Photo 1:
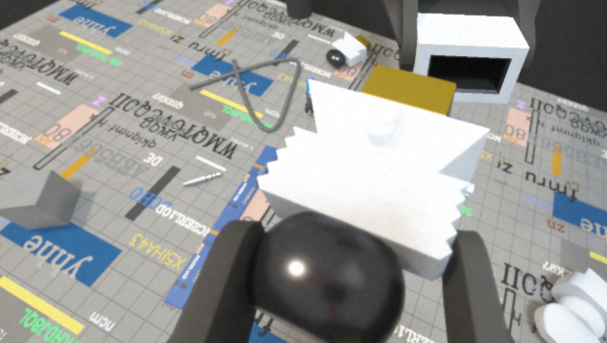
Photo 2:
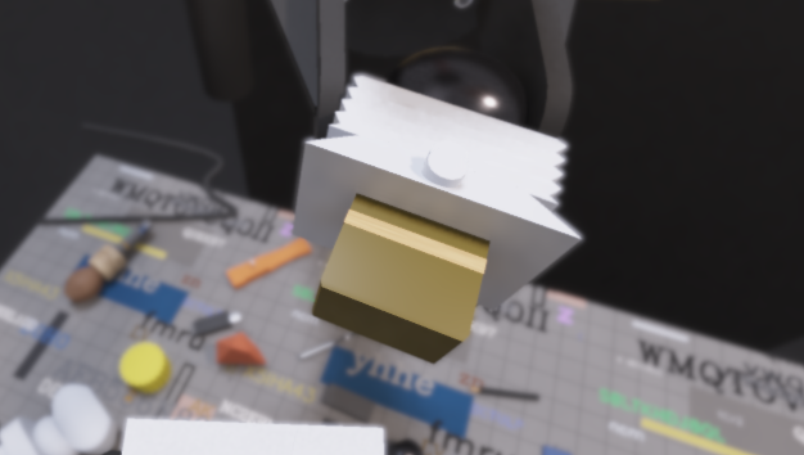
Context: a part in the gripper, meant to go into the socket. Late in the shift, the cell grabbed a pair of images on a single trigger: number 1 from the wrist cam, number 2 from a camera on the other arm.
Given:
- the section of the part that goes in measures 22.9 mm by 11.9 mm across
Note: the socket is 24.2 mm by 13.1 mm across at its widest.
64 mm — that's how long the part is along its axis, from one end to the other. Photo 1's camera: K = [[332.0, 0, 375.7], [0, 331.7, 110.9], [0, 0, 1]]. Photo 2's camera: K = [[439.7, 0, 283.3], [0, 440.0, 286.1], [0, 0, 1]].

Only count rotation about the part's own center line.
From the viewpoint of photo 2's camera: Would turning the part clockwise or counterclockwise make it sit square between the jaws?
counterclockwise
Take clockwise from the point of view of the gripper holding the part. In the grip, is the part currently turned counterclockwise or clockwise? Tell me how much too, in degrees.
counterclockwise, 3°
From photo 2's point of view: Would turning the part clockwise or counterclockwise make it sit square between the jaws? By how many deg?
counterclockwise, 3°
